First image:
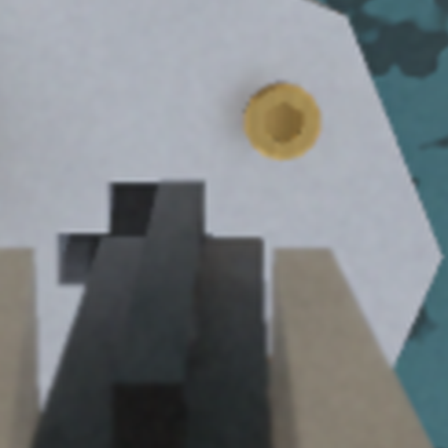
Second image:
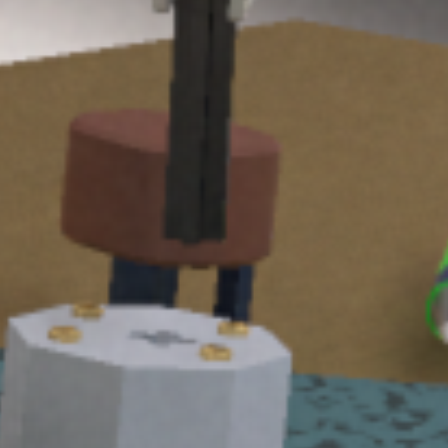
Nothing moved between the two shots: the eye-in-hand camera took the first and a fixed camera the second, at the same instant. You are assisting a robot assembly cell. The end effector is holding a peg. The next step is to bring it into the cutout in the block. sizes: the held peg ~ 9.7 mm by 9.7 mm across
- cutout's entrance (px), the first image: [135, 258]
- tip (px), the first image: [182, 258]
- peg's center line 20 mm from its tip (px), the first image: [171, 334]
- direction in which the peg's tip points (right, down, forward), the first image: [0.04, -0.21, 0.98]
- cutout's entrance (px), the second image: [163, 338]
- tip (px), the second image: [194, 238]
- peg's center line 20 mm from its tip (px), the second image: [200, 114]
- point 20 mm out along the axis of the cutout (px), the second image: [175, 213]
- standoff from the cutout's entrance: 15.8 mm
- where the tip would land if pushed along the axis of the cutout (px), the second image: [184, 337]
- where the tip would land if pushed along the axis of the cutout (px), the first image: [179, 220]
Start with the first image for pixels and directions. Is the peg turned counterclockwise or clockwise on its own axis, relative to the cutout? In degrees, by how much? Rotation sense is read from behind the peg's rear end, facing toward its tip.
0°
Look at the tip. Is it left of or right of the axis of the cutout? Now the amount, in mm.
3.0 mm right
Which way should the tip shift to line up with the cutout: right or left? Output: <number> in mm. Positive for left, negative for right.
+3.0
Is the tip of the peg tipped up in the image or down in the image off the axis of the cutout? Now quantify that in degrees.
2° up
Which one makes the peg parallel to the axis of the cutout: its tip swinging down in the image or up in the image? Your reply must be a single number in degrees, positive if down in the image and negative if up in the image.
+2
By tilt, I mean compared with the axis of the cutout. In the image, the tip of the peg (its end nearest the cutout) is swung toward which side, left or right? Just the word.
right
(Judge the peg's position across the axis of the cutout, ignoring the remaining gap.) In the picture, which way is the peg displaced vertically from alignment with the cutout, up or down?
Up
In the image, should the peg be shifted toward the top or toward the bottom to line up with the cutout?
Toward the bottom
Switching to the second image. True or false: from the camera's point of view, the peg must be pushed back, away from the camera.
False
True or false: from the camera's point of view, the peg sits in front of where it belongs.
False
